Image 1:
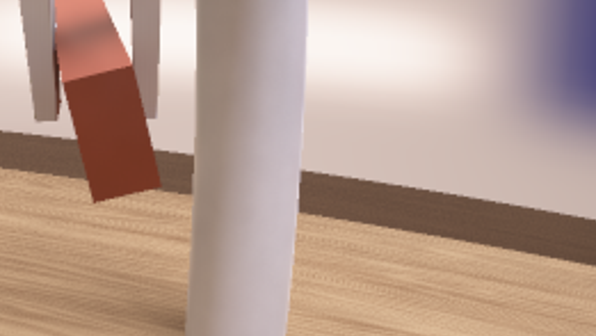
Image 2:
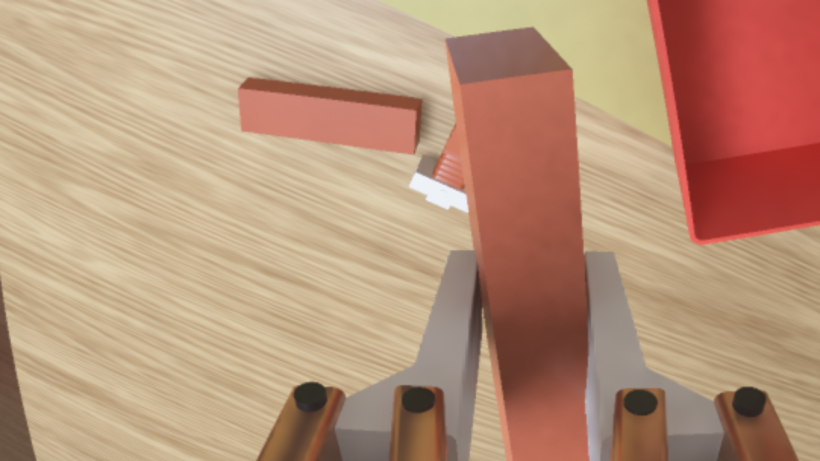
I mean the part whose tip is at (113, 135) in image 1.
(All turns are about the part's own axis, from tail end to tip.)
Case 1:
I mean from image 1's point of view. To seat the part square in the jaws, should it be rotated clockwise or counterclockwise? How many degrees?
11.3° clockwise
